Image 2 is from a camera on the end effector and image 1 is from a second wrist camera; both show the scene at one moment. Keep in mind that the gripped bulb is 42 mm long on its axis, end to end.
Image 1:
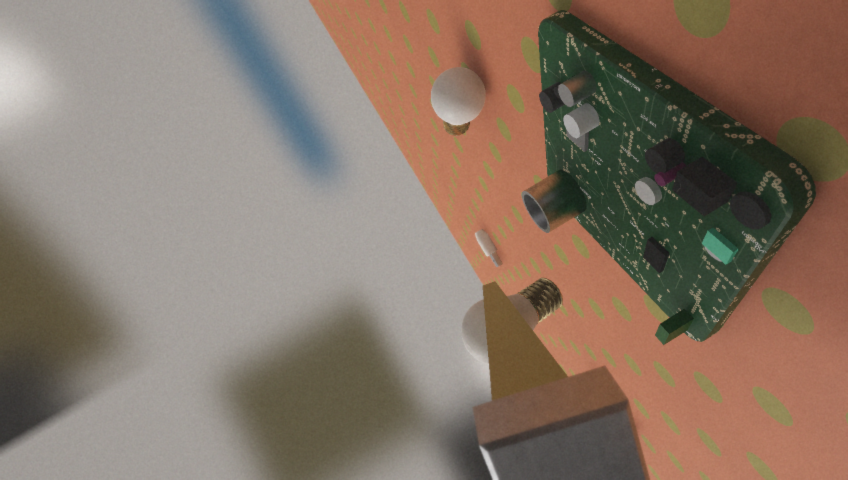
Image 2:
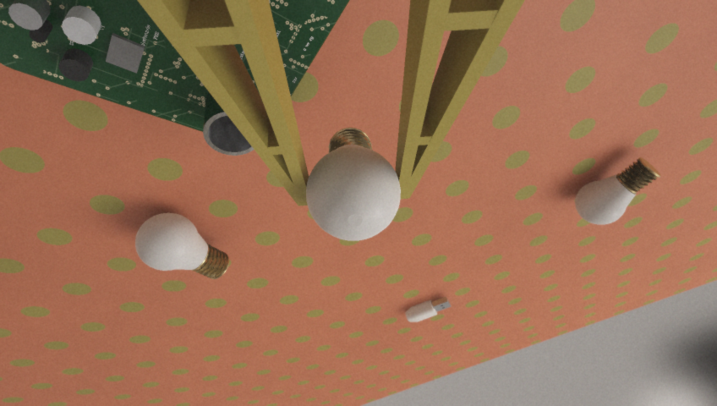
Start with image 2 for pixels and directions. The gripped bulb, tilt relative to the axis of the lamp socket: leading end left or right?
Right
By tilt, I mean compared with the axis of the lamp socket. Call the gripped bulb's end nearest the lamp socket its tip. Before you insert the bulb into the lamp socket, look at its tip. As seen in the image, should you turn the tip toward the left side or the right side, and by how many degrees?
The left side, 8.8 degrees
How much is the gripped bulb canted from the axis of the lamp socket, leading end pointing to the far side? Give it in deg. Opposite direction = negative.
18.1
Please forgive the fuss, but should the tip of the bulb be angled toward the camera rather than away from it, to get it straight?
Yes
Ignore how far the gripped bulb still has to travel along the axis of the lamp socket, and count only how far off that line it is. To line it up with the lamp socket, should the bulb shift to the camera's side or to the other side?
the camera's side
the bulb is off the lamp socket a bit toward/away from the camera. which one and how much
away, 5.7 mm
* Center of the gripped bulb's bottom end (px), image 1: [550, 292]
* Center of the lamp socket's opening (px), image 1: [535, 212]
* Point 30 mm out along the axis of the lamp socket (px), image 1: [463, 255]
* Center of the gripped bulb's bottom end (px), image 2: [350, 146]
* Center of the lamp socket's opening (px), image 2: [233, 134]
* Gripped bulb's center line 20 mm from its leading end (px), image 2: [352, 176]
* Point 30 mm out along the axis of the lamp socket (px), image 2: [233, 209]
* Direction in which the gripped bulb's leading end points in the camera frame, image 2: [-0.05, -0.54, 0.84]
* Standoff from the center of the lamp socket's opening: 5.9 mm
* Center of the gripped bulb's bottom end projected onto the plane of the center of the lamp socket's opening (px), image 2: [346, 134]
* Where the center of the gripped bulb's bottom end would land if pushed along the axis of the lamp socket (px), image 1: [563, 284]
